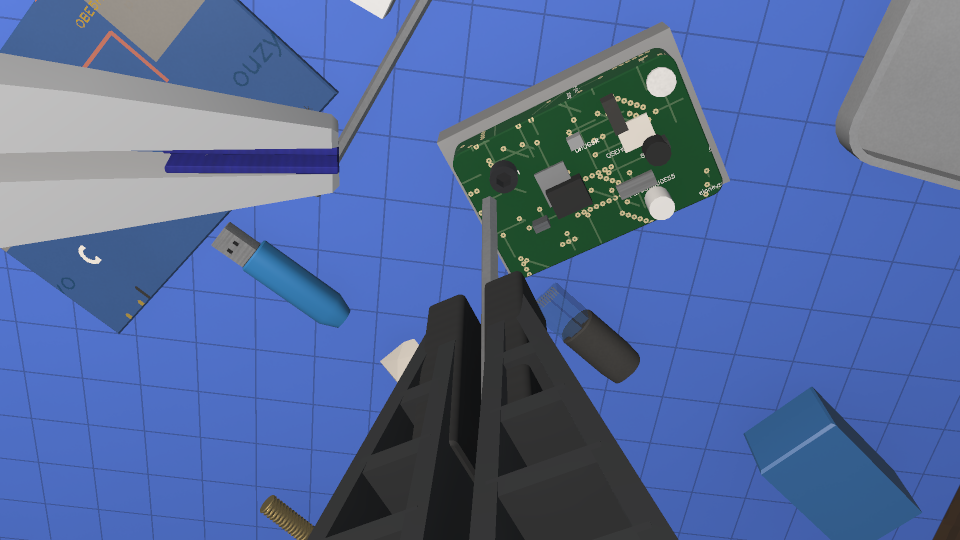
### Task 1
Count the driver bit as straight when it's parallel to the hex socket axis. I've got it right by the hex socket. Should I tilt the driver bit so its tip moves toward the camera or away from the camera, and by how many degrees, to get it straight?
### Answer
Tip away from the camera, 8°
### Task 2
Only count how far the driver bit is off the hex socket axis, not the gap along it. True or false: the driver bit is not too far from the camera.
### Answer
True
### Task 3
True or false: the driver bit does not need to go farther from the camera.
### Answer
False
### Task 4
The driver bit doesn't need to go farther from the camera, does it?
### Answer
Yes, it does.
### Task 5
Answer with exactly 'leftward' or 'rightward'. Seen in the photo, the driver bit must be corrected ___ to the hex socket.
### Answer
rightward
